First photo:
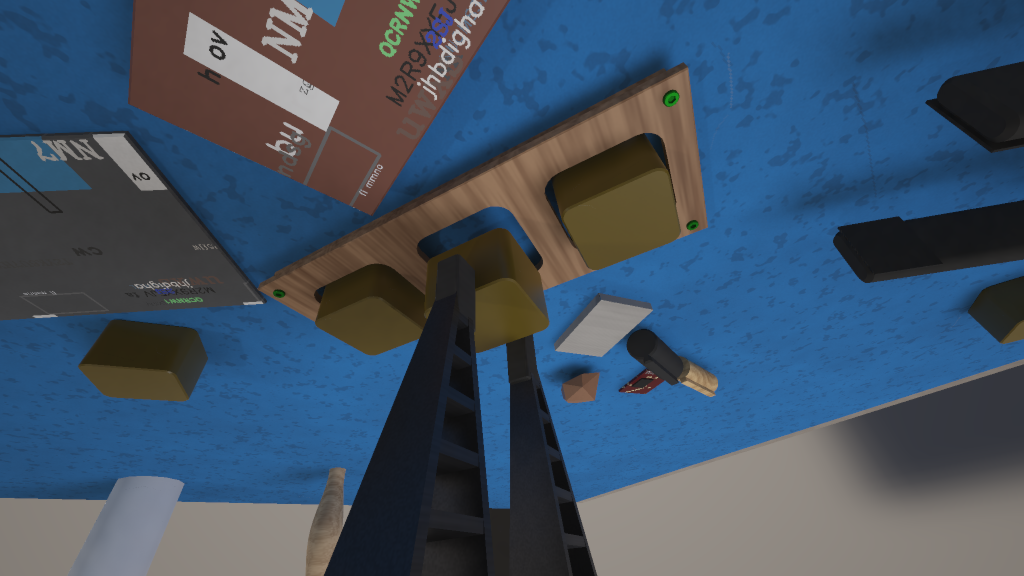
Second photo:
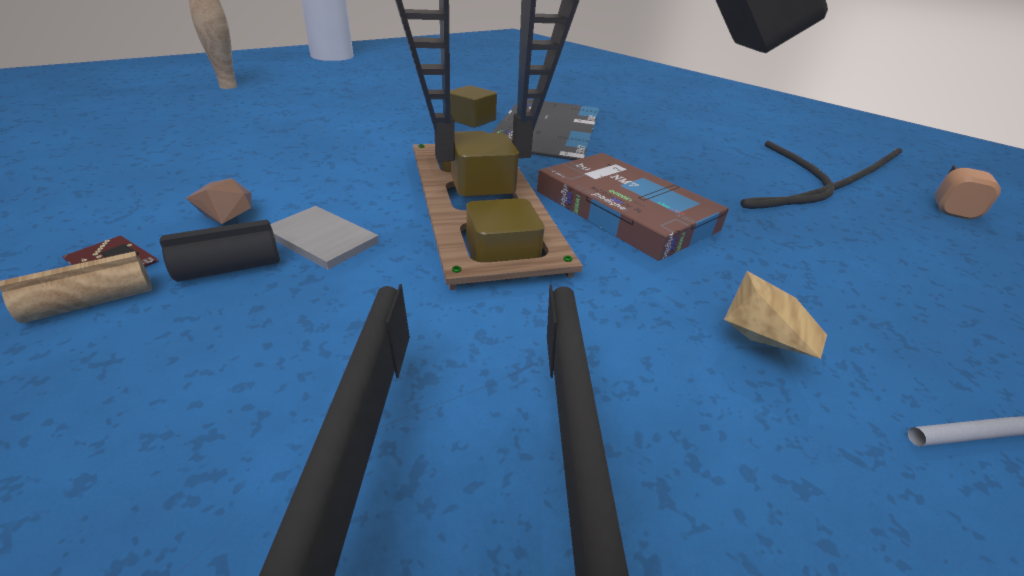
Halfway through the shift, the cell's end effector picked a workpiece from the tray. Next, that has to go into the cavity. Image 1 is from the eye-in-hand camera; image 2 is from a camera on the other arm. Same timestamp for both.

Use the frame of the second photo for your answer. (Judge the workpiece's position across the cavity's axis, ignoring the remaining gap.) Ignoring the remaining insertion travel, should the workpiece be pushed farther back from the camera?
Yes.

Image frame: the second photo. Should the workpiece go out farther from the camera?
Yes
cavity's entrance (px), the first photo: [482, 257]
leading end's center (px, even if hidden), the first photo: [486, 270]
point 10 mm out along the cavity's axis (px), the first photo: [483, 276]
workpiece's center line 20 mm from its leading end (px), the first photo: [489, 314]
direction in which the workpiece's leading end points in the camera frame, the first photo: [-0.10, -0.77, 0.63]
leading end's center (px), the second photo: [482, 182]
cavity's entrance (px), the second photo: [482, 193]
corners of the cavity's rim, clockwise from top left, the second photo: [443, 181], [506, 178], [523, 207], [453, 211]
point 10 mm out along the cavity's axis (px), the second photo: [482, 177]
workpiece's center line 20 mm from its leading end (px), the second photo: [483, 148]
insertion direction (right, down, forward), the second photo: [-0.06, 0.80, 0.59]
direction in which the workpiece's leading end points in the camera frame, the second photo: [-0.06, 0.80, 0.60]
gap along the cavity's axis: 0.73 cm
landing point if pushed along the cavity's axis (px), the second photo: [482, 194]
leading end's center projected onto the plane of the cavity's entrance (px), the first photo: [485, 255]

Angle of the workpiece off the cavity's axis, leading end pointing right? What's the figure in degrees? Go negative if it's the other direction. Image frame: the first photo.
0
